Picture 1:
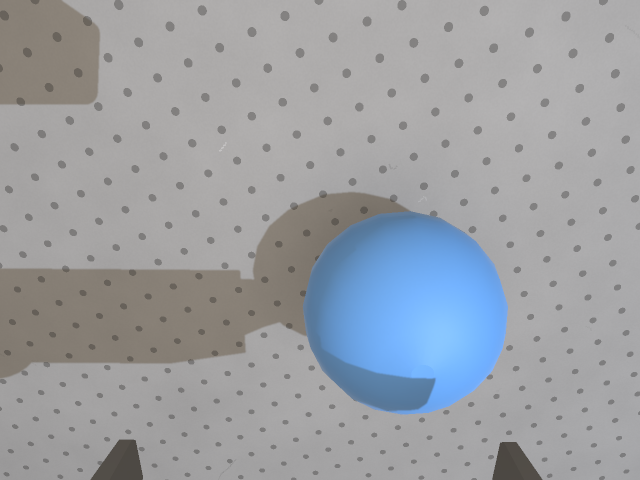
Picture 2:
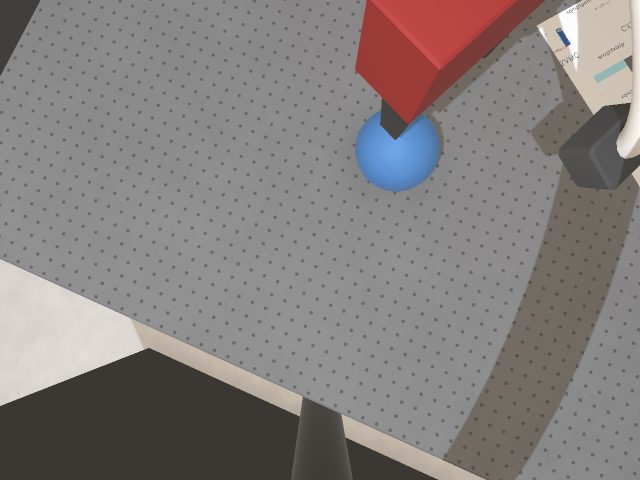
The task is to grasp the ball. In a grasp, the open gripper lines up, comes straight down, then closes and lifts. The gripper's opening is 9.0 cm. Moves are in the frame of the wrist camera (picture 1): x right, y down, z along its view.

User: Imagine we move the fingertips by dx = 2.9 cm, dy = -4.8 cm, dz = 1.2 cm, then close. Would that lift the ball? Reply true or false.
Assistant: false

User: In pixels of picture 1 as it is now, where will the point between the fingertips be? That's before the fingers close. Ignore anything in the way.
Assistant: (421, 268)
